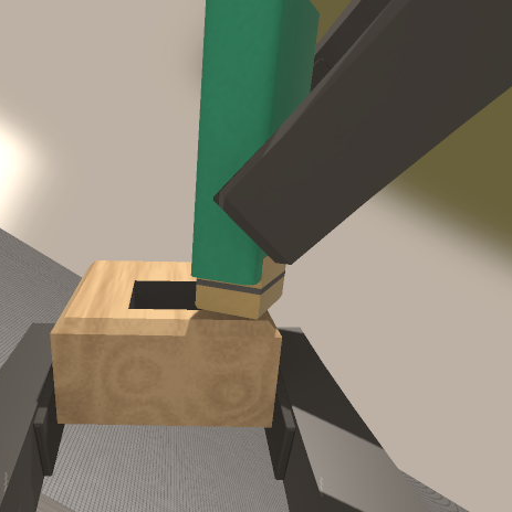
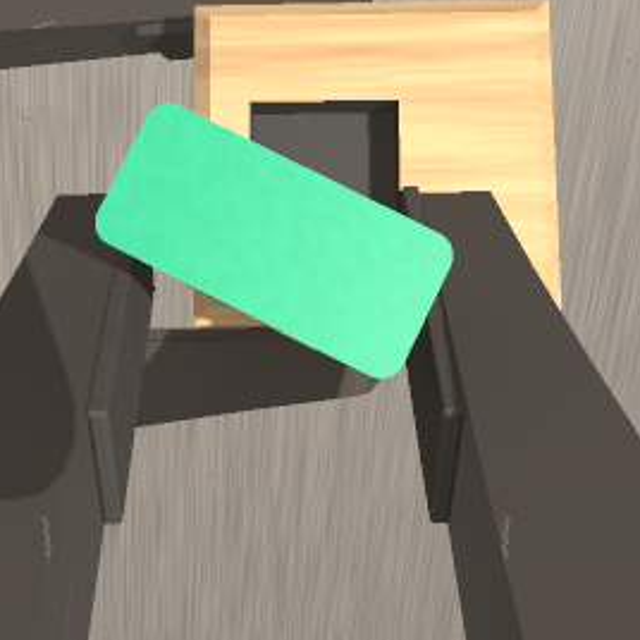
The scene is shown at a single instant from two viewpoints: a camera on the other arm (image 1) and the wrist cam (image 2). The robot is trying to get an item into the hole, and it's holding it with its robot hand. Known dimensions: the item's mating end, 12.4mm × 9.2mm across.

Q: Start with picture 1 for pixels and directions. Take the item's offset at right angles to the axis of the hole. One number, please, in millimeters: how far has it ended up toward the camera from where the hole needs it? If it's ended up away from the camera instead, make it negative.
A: +4 mm

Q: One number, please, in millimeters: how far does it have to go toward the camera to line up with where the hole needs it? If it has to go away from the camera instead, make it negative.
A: -4 mm

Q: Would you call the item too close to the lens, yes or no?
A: Yes

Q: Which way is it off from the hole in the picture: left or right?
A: Right

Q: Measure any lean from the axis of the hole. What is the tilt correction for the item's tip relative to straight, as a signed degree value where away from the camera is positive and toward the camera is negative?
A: +2°

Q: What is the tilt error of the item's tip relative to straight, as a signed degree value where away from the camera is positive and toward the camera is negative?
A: -2°
